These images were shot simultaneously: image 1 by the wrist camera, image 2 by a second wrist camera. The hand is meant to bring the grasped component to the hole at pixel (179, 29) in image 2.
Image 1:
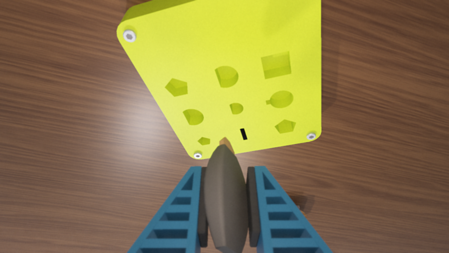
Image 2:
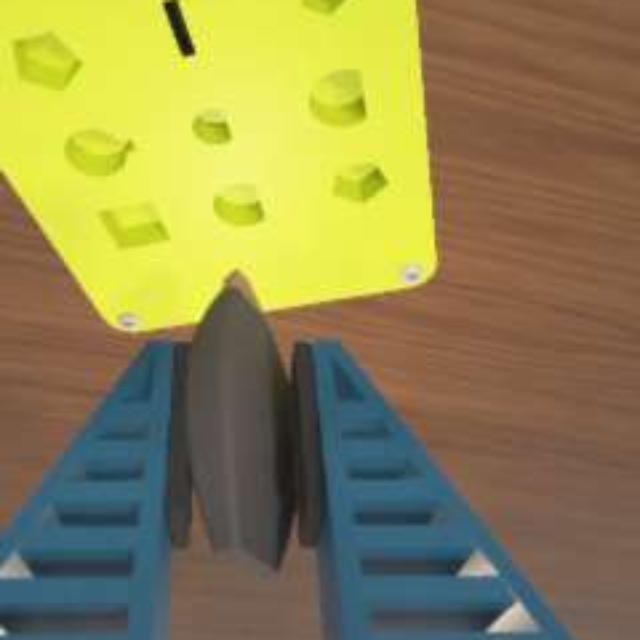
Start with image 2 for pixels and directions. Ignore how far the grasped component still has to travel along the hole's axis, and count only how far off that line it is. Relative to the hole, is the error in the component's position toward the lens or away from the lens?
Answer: Away from the lens
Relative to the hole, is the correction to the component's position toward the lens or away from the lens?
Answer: Toward the lens
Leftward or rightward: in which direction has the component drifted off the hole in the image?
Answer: Rightward
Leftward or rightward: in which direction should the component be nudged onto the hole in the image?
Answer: Leftward
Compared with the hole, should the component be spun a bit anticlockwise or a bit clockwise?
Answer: clockwise
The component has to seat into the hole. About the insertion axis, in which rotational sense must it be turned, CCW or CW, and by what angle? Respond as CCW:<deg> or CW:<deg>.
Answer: CW:14
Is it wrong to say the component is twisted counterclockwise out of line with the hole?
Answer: No
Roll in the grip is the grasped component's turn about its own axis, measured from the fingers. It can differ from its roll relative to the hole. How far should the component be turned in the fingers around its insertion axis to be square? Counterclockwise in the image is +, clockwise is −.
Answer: -29°
